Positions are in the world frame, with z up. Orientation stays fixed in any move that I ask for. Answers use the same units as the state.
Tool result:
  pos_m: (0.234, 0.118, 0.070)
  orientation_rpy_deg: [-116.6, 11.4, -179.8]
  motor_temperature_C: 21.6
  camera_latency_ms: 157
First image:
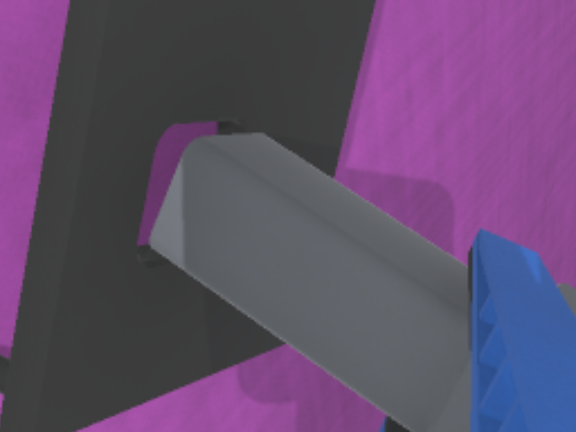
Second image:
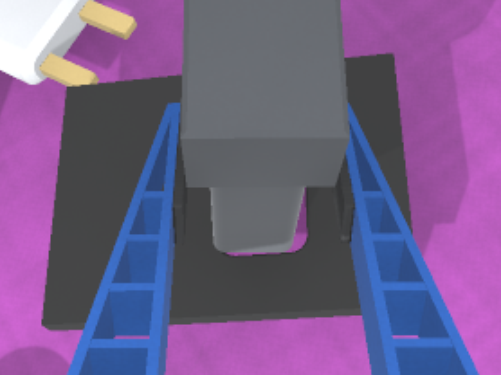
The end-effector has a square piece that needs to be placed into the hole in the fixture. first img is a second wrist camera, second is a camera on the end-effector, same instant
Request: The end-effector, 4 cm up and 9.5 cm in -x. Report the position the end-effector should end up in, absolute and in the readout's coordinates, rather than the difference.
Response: (0.139, 0.118, 0.110)
